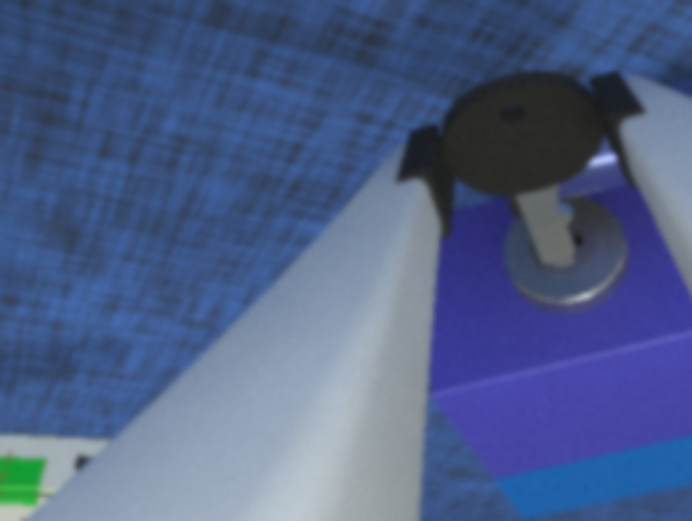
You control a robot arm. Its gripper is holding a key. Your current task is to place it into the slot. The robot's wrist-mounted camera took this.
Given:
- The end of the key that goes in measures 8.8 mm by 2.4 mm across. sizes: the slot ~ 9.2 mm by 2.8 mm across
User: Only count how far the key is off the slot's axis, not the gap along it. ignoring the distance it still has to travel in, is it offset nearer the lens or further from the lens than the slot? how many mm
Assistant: nearer the lens, 12.2 mm
